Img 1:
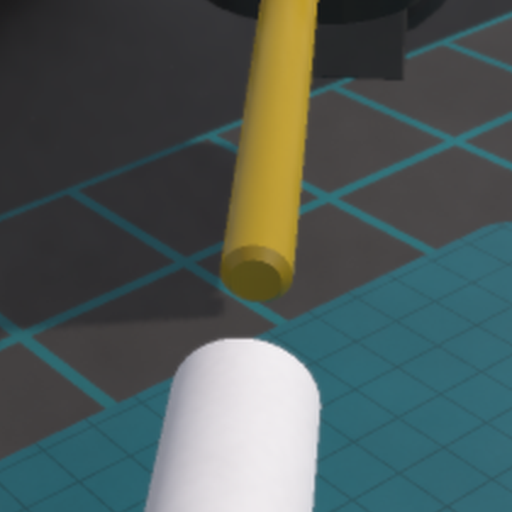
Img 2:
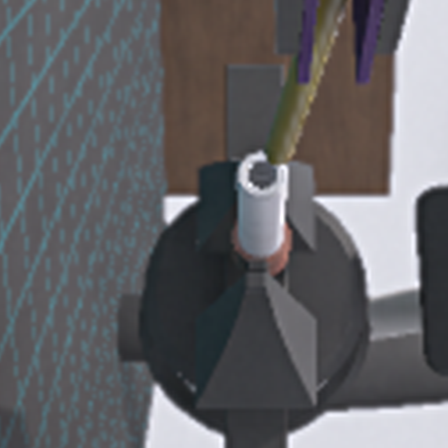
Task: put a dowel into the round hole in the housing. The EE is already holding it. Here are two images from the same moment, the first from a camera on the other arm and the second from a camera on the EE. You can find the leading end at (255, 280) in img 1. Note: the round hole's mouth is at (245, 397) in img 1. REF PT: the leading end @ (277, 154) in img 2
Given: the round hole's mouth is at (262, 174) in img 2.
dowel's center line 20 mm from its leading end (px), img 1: (276, 107)
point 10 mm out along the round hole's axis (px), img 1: (259, 302)
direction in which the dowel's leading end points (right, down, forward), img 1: [-0.16, 0.49, -0.86]
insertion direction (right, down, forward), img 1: [-0.17, 0.38, -0.91]
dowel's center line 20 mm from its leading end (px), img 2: (295, 100)
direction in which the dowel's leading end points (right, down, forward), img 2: [-0.12, 0.51, 0.85]
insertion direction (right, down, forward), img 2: [0.00, 0.51, 0.86]
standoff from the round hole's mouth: 9 mm
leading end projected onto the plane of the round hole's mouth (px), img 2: (276, 175)
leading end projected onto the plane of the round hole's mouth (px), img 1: (243, 362)
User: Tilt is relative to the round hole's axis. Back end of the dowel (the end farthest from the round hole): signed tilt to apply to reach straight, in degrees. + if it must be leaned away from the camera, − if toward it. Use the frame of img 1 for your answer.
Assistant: 7°
